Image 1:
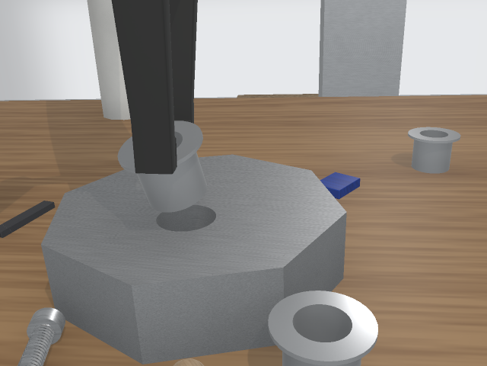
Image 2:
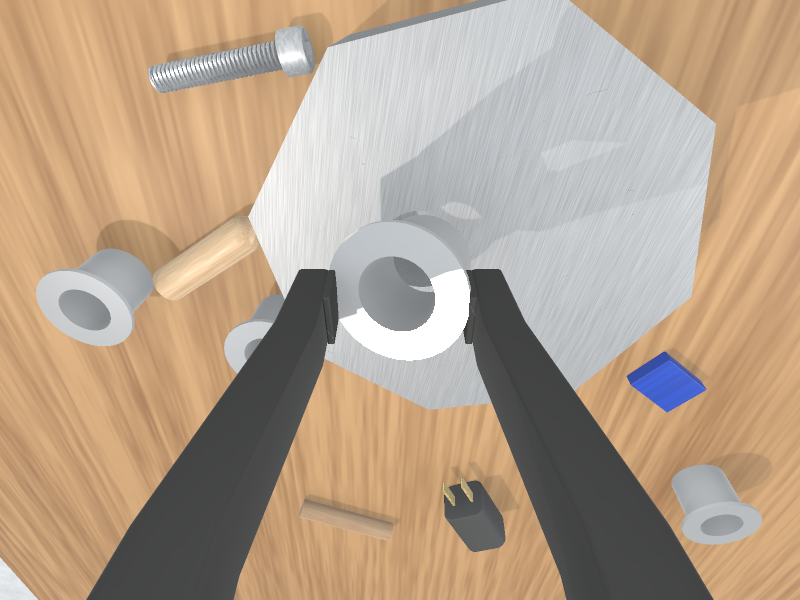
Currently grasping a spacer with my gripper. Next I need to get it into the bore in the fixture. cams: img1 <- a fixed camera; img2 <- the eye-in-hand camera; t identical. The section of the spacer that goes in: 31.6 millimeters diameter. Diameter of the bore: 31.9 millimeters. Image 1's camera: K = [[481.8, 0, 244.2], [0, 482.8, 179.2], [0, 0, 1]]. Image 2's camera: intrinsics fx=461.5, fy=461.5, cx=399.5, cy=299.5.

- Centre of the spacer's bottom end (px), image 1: [177, 192]
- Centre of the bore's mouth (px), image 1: [186, 217]
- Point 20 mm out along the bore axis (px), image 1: [183, 182]
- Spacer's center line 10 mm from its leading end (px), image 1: [172, 177]
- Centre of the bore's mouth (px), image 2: [420, 250]
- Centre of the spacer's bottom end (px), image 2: [425, 260]
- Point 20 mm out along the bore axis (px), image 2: [419, 279]
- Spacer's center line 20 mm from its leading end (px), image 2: [407, 281]
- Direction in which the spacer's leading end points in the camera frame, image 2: [0.32, -0.40, 0.86]
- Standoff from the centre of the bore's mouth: 13.7 mm
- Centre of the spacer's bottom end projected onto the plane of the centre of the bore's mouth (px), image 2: [426, 242]
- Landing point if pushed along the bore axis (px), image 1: [180, 215]

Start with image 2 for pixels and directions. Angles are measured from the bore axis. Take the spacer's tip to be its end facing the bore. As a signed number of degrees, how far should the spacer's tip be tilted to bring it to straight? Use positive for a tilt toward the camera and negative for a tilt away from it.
+9°

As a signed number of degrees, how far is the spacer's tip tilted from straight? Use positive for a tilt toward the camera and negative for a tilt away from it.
-9°

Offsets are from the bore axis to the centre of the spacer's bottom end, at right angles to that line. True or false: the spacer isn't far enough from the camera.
True

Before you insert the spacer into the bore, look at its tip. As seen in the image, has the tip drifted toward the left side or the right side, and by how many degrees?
The right side, 15 degrees

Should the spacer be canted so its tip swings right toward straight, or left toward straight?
Left

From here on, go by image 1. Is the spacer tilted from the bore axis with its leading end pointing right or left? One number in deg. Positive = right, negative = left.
12

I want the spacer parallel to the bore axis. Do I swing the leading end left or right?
Left

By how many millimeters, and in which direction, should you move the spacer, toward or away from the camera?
2.6 mm toward the camera
